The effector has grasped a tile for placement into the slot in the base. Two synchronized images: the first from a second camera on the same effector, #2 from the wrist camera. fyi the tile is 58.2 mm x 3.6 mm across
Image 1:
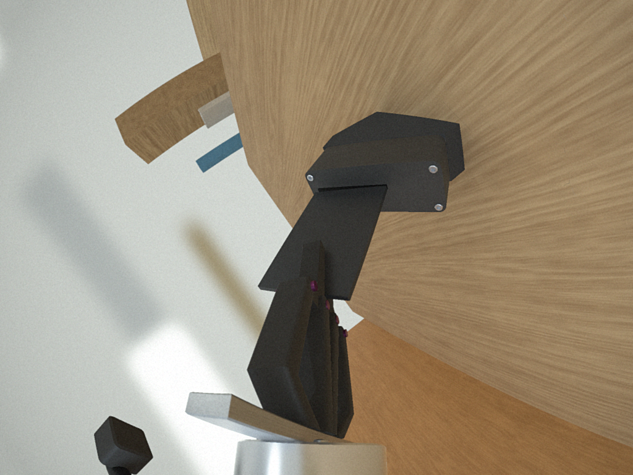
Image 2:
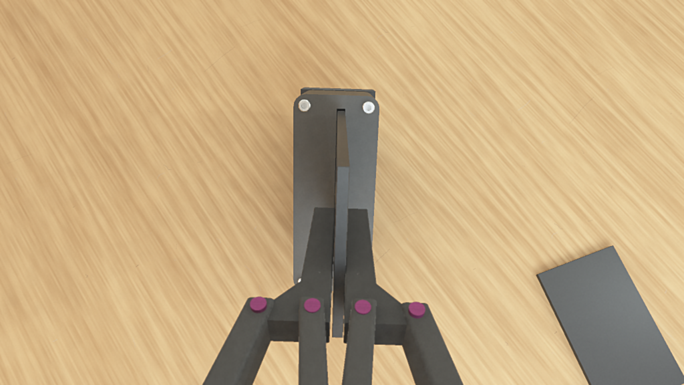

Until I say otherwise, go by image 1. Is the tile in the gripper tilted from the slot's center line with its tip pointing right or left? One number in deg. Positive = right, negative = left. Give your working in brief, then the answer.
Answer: Tip at [349, 190]
50 mm back along its center line: [326, 237]
If it were straight, that would be at [322, 238]
The difference has a component of 3.3 px right
At about 1.6 px/mm, that's 3.3 / 1.6 = 2.1 mm
Its back end leans asin(2.1 / 50) = 2° that way, so its tip points left
Final answer: -2
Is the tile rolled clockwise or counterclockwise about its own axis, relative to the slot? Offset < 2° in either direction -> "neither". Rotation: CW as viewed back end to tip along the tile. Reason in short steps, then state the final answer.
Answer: Across its tip, its midline runs from [316, 194] to [386, 187]
Matched to the slot, that would run from [316, 194] to [386, 187]
So it's rolled about 0°
Final answer: neither
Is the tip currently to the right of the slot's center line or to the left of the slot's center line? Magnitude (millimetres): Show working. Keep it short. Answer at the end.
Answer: Tip at [349, 190], slot at [350, 188]
Gap along the axis ≈ 3.3 mm
Pushed straight in, it lands at [350, 188]
Its miss has a component of 0.1 px right
Scale that way ≈ 1.32 px/mm
Offset = 0.1 / 1.32 = 0.1 mm
Final answer: 0.1 mm right
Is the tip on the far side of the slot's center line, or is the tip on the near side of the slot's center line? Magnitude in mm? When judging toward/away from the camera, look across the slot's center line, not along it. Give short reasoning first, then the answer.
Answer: Image 1: tip at [349, 190], slot at [350, 188]
Image 2: tip at [339, 169], slot at [339, 167]
Let g be the gap along the axis, d the offset away from image 1's camera, and s the offset to the right in image 1
s ≈ 0.1 mm
In image 1 it looks 2.1 mm out along the axis: 0.68 g + 0.73 d = 2.1
In image 2 it looks 0.9 mm out along the axis: 0.22 g - 0.62 d + 0.75 s = 0.9
Solving: g = 3.3 mm, d = -0.2 mm
Final answer: 0.2 mm to the near side
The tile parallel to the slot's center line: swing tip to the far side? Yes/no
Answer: no
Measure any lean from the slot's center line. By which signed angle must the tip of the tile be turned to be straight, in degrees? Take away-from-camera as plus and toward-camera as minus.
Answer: -3°
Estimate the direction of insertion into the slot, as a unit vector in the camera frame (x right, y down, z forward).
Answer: [0.42, -0.71, 0.57]
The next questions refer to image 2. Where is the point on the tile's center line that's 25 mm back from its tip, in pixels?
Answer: [339, 185]
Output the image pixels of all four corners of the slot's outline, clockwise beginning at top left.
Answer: [336, 108], [345, 108], [341, 222], [333, 221]
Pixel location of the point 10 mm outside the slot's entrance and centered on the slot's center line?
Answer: [339, 171]
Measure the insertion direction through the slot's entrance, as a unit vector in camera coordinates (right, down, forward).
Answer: [0.01, -0.27, 0.96]
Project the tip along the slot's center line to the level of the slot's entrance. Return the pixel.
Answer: [339, 167]
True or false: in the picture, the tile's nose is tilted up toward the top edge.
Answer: True
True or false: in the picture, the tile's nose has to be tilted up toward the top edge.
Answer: False
